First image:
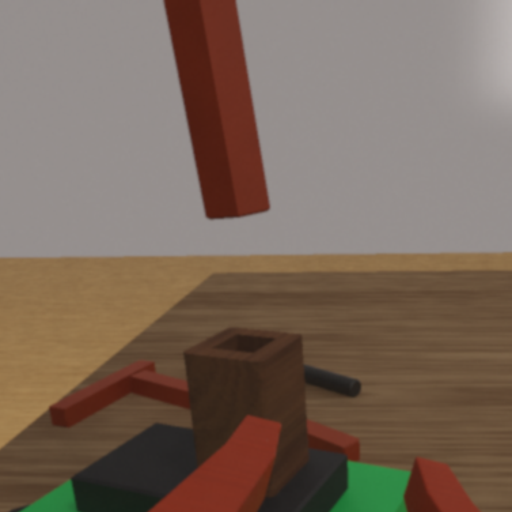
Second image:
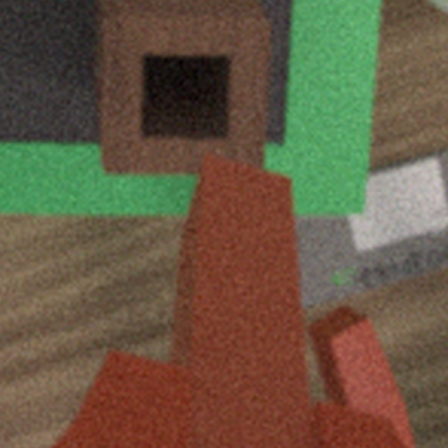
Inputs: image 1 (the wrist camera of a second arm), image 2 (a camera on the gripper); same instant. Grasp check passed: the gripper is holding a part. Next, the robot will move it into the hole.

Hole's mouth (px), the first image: (244, 343)
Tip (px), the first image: (238, 215)
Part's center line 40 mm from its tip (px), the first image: (207, 41)
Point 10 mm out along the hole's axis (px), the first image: (241, 308)
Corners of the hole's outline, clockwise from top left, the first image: (211, 348), (236, 334), (276, 338), (253, 353)
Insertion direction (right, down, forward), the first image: [0.02, 0.94, 0.35]
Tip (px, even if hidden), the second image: (235, 204)
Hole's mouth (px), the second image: (185, 97)
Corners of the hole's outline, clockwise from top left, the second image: (142, 53), (231, 55), (227, 139), (140, 139)
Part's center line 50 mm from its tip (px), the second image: (234, 381)
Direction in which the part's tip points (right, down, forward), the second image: [-0.02, -0.36, 0.93]
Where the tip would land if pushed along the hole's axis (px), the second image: (210, 120)
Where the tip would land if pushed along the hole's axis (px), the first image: (250, 348)
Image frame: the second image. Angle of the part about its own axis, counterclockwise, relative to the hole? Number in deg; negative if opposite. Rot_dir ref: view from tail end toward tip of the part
-13
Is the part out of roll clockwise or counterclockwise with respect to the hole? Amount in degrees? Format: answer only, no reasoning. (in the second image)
Clockwise, 13°
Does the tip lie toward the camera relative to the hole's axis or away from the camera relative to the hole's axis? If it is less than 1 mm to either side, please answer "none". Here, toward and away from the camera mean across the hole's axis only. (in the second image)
Away
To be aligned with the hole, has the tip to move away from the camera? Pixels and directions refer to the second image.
No
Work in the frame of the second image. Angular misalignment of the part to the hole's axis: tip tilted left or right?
Right
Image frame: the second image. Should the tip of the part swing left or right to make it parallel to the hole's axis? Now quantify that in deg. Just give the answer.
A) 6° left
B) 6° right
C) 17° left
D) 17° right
A
